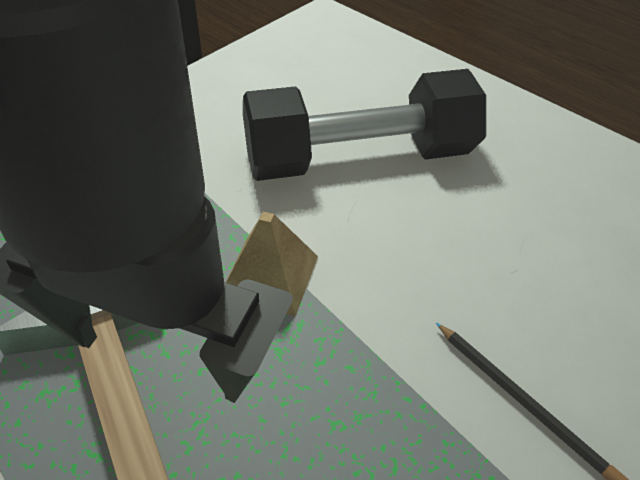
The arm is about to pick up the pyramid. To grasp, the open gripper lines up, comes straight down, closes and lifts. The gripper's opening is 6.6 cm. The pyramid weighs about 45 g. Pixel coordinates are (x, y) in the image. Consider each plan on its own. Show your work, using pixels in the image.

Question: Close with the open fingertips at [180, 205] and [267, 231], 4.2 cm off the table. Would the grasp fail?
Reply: Way in: a finger hits the pyramid at [267, 215].
Answer: Yes

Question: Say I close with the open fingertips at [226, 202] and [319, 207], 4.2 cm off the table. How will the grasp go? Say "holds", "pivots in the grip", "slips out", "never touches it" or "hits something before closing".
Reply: Way in: clear.
Between the pads: nothing. They close 1.4 cm to the side of it.
Answer: never touches it

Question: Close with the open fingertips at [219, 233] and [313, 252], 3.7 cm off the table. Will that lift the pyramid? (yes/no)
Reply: Way in: clear.
The fingers overlap it by 2.5 cm from their tips.
Width at the pads: 2.6 cm
Once gripped, the pads press on it about 20° from head-on.
Weight: about 45 g
Center of mass: [269, 260], 0.1 cm horizontally from the middle of where it's gripped
The pads can hold that.
Answer: yes
